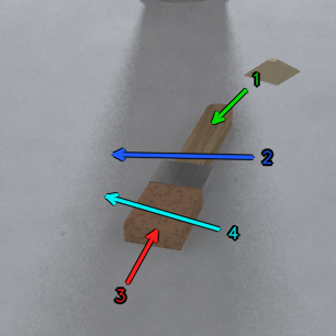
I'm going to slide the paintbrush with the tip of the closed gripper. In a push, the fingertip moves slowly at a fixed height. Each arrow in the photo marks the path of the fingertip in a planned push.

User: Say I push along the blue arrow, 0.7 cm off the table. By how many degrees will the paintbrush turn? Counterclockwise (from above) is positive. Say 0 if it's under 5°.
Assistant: 50
